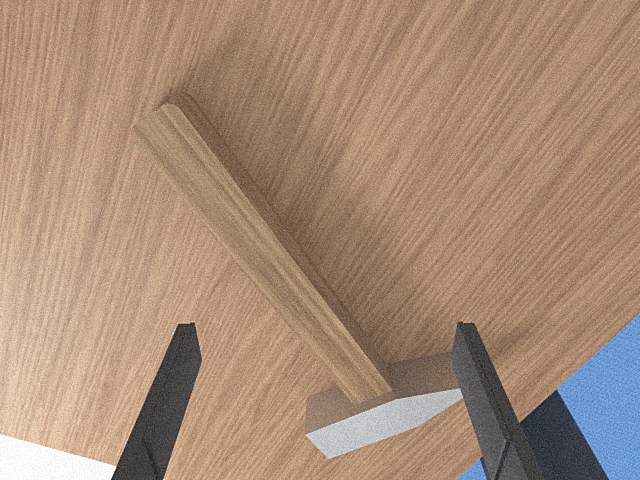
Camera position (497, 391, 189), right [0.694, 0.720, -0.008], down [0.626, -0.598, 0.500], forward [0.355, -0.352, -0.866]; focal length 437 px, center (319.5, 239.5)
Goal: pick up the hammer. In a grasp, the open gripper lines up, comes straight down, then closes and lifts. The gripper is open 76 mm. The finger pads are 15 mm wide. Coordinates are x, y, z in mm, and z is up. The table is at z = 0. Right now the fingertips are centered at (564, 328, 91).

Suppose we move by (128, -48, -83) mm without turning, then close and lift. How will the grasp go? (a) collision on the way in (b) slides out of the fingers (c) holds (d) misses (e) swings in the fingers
a

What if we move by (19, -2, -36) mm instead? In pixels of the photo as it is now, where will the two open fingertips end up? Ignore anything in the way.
(257, 306) and (453, 305)

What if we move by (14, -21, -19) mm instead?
(205, 355) and (413, 354)

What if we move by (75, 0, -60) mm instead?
(354, 339) and (513, 338)

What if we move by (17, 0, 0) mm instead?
(242, 371) and (486, 371)

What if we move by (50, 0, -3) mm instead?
(315, 413) and (536, 413)

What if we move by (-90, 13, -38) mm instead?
(16, 58) and (276, 56)
